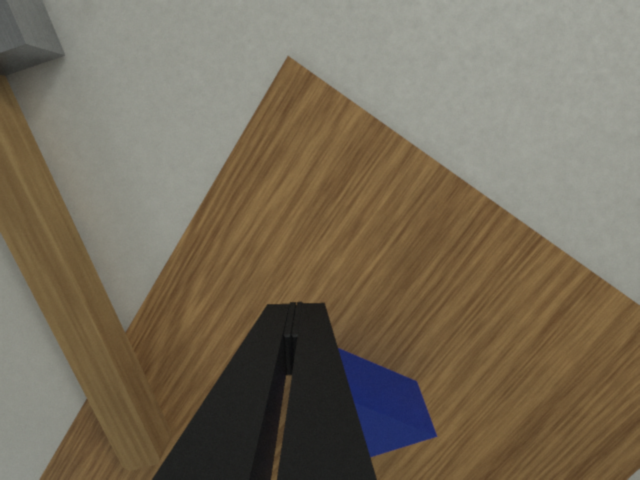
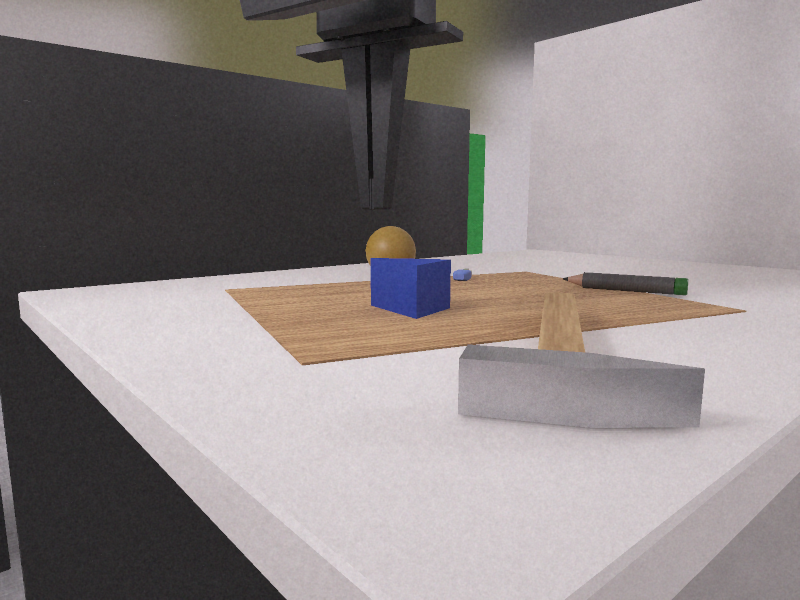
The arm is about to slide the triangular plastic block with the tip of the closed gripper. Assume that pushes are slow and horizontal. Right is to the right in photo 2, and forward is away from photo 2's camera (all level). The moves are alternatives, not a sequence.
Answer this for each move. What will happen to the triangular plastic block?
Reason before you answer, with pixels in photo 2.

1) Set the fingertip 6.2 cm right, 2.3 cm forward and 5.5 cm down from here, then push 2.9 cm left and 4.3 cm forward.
Center of mass: (412, 285)
Path: (463, 286) to (421, 278)
Looking along the push, its line passes 0.1 cm right of the center of mass.
That leaves almost no lever to turn it.
Answer: It slides along with almost no turn.

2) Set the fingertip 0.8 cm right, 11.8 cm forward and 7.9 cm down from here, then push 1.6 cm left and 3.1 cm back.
Center of mass: (412, 285)
Path: (390, 296) to (371, 302)
Looking along the push, its line passes 3.5 cm right of the center of mass.
Pushing on the right turns it counterclockwise.
Answer: It slides, and turns counterclockwise by about 35° (seen from above).
